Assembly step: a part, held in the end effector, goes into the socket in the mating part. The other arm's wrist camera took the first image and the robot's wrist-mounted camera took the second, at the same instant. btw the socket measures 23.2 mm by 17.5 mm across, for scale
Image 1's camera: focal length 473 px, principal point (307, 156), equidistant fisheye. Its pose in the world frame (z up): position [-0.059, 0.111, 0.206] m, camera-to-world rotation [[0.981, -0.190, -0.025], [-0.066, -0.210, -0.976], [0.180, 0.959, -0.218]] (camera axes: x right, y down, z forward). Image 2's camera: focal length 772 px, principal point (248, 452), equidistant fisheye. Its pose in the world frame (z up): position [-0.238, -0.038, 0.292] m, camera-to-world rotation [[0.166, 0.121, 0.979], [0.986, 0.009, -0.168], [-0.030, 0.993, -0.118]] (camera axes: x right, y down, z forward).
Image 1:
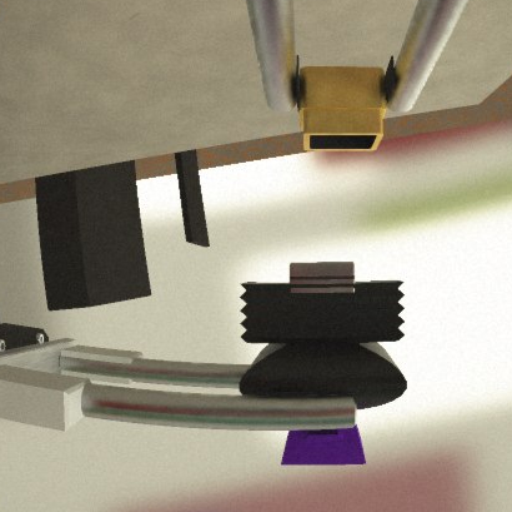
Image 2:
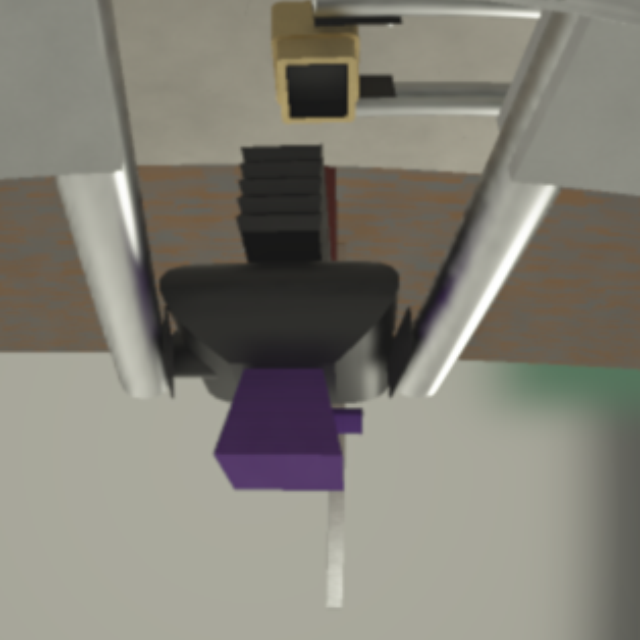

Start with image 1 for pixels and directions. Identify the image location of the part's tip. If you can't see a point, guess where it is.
(322, 261)
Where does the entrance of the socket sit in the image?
(341, 142)
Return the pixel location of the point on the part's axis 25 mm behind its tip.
(322, 331)
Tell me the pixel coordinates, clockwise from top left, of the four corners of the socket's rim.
(309, 134), (377, 135), (370, 149), (309, 149)
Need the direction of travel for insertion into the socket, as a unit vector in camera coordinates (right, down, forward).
[0.00, -0.97, 0.26]
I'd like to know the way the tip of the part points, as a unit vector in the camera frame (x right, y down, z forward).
[-0.01, -0.98, 0.22]
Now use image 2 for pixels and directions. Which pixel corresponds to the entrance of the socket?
(317, 91)
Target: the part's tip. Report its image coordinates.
(292, 192)
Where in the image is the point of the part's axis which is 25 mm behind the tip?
(290, 279)
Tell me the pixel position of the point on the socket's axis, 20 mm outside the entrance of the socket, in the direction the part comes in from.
(320, 143)
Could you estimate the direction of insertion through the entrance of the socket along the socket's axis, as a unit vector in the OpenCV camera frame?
[0.01, -0.95, 0.30]
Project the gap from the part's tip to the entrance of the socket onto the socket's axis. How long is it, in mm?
42 mm
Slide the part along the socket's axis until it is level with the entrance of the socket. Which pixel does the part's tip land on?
(289, 75)
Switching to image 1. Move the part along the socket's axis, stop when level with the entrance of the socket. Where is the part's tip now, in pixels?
(321, 148)
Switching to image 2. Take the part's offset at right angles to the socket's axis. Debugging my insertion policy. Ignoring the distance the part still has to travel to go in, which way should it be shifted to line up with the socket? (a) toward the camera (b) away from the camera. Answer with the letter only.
b
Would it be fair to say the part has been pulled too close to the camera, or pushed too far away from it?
pulled
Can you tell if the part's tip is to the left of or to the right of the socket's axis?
left
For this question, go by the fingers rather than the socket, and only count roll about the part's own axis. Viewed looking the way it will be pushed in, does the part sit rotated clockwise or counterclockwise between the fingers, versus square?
counterclockwise
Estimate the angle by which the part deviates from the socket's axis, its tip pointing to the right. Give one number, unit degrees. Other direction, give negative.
2.3
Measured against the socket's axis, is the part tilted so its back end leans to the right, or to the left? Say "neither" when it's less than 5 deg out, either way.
neither
